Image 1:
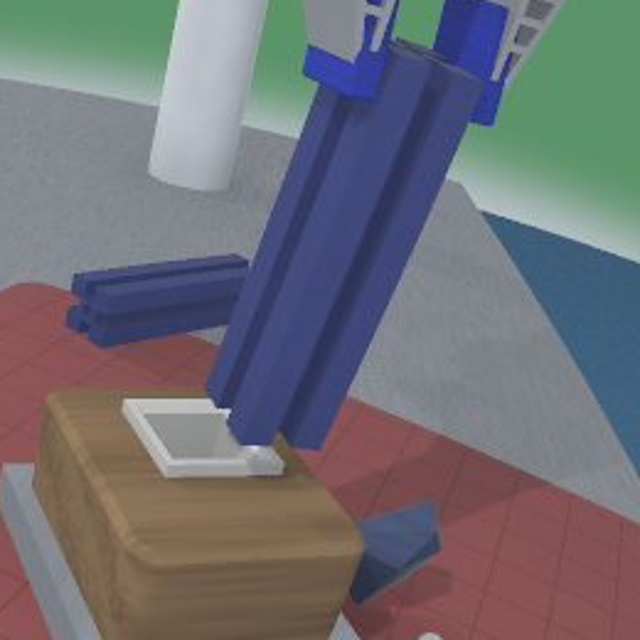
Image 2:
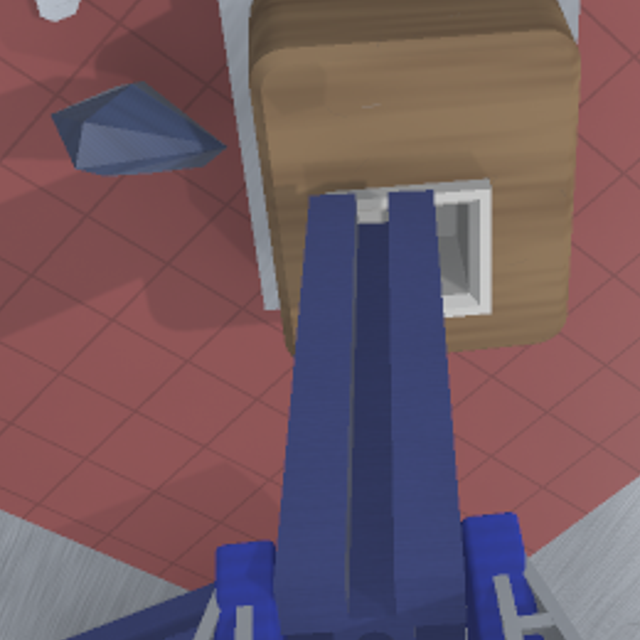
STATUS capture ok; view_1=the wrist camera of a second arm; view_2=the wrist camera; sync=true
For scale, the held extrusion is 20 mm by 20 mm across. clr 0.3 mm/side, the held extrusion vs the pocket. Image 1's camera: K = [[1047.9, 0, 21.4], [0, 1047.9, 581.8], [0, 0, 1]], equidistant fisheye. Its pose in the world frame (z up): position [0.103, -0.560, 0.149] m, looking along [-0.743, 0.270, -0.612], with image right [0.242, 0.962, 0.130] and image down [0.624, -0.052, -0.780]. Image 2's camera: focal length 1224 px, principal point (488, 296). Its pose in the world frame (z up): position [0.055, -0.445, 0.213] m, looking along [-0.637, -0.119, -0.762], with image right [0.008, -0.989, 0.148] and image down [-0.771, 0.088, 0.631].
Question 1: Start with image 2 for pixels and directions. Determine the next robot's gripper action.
Tilt the held extrusion's tail end 4° right and 6° farther from the camera, pivoting on its leading end. Move the held extrusion 6 mm right and 12 mm farther from the camera. Then push it straight in.
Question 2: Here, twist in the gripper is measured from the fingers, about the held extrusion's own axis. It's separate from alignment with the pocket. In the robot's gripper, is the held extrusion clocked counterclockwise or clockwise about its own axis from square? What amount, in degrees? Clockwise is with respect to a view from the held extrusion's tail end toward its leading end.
0°
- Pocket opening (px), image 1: (202, 429)
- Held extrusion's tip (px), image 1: (261, 418)
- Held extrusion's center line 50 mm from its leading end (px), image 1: (349, 210)
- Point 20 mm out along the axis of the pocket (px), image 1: (223, 350)
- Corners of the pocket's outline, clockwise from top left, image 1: (145, 406), (225, 407), (262, 454), (177, 454)
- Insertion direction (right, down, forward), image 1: [-0.13, 0.78, 0.61]
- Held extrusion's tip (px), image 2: (375, 245)
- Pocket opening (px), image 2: (413, 260)
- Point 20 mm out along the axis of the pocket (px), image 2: (425, 333)
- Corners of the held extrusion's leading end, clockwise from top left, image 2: (309, 195), (433, 189), (438, 292), (320, 298)
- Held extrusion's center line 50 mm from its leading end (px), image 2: (375, 441)
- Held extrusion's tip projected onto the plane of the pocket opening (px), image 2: (371, 212)
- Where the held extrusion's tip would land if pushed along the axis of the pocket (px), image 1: (250, 456)
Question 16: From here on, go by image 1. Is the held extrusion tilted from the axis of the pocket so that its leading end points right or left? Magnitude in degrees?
Left, 7°
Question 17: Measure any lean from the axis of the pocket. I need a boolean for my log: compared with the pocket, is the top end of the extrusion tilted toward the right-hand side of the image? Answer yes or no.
yes
